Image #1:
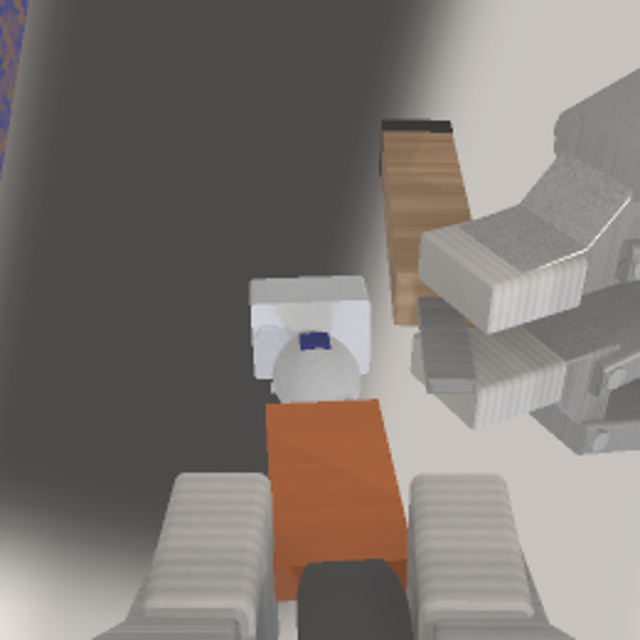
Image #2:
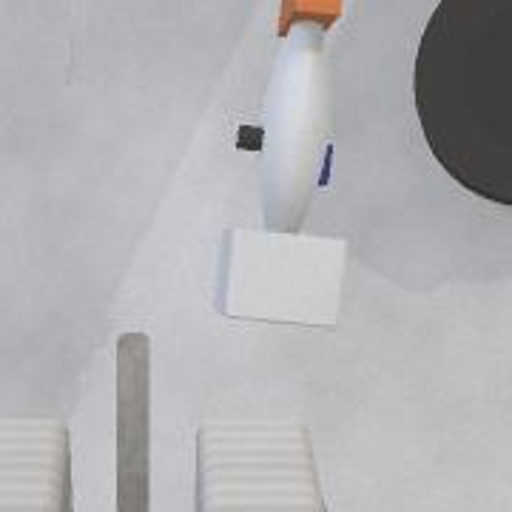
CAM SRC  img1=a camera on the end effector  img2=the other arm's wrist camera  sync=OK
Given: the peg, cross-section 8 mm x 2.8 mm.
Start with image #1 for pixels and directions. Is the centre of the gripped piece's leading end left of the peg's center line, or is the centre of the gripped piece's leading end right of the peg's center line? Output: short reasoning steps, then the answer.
Leading end at (308, 313), peg at (451, 388)
Gap along the axis ≈ 1.7 mm
Pushed straight on, it lands at (308, 307)
Its miss has a component of 137.7 px left
Scale that way ≈ 6.3 px/mm
Offset = 137.7 / 6.3 = 21.9 mm
=> left
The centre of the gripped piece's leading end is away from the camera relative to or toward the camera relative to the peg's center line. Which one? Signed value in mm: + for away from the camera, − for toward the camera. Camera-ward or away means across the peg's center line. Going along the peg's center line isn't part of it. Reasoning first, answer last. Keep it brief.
Image #1: leading end at (308, 313), peg at (451, 388)
Image #2: leading end at (271, 318), peg at (134, 333)
Let g be the gap along the axis, d the offset away from image #1's camera, and s the offset to the right in image #1
s ≈ -21.9 mm
In image #1 it looks -14.8 mm out along the axis: 0.58 g + 0.81 d + 0.09 s = -14.8
In image #2 it looks 1.6 mm out along the axis: 1.0 g = 1.6
Solving: g = 1.6 mm, d = -17.0 mm
=> -17.0
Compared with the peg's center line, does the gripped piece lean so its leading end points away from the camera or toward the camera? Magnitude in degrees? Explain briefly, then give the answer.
If it were straight, the gripped piece would be seen about 31° from end-on
It's seen about 25° from end-on
Its tail end leans 31 - 25 = 6° toward the camera, so its leading end points away from the camera
=> 6° away
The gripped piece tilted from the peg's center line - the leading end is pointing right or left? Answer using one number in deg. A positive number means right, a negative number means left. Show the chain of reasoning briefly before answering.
Leading end at (308, 313)
50 mm back along its center line: (334, 506)
If it were straight, that would be at (300, 541)
The difference has a component of 38.4 px right
At about 8.78 px/mm, that's 38.4 / 8.78 = 4.4 mm
Its tail end leans asin(4.4 / 50) = 5° that way, so its leading end points left
=> -5
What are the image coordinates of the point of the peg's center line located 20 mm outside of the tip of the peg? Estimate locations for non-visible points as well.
(463, 466)
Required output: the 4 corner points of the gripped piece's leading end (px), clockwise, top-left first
(249, 278), (364, 274), (363, 346), (254, 351)
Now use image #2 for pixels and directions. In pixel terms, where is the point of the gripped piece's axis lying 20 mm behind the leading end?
(294, 130)
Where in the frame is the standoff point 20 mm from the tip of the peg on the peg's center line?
(133, 103)
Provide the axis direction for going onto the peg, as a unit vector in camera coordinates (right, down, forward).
[0.00, 1.00, 0.10]
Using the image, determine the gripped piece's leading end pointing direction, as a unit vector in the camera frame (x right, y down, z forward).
[-0.10, 0.98, 0.17]
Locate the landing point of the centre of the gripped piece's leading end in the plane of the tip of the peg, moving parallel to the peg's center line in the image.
(271, 333)
